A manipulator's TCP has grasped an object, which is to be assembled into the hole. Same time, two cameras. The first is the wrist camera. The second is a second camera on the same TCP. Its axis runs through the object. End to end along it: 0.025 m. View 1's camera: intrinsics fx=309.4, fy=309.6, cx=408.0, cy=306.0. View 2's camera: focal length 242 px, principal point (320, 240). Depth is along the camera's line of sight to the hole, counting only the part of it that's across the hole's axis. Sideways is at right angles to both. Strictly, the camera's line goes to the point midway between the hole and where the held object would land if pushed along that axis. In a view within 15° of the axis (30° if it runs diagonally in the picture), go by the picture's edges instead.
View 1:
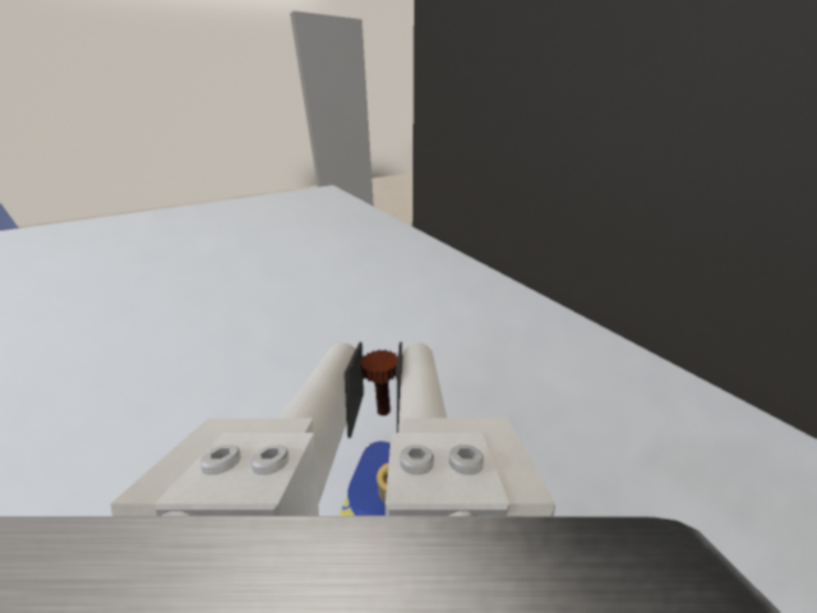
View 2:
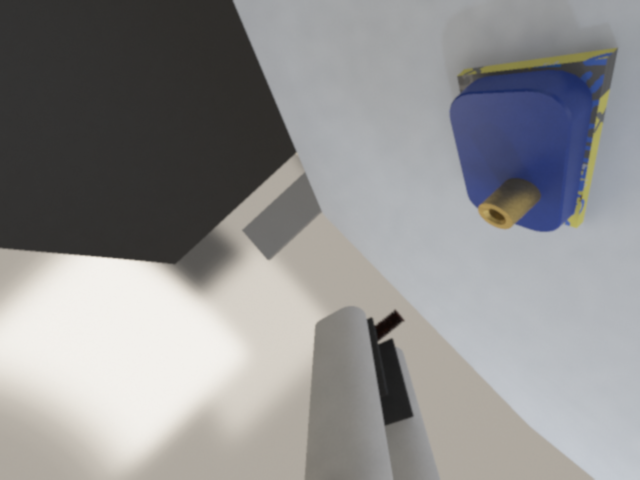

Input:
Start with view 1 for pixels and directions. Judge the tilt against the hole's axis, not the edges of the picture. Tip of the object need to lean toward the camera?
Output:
No
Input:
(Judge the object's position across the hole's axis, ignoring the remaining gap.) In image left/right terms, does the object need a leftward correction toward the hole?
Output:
No
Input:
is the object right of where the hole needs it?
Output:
no
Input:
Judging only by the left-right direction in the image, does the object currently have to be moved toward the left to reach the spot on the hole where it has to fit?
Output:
No
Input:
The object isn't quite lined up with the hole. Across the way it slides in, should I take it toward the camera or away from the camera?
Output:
away
